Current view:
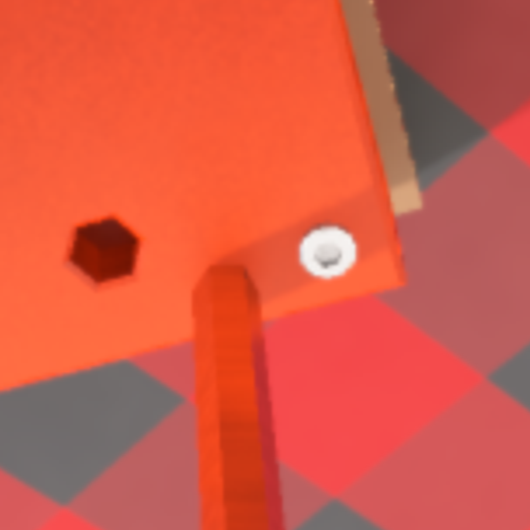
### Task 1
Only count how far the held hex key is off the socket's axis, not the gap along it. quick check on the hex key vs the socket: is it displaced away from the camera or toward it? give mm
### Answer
away from the camera, 3.0 mm
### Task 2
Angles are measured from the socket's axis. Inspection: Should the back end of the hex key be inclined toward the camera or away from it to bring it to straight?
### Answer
The back end should be inclined 3° away from the camera.
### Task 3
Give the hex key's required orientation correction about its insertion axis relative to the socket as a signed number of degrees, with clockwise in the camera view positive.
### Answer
-18°
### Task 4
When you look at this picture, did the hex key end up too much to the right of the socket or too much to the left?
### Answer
right
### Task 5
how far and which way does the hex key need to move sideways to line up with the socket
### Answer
9.9 mm left
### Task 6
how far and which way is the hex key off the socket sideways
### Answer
9.9 mm right
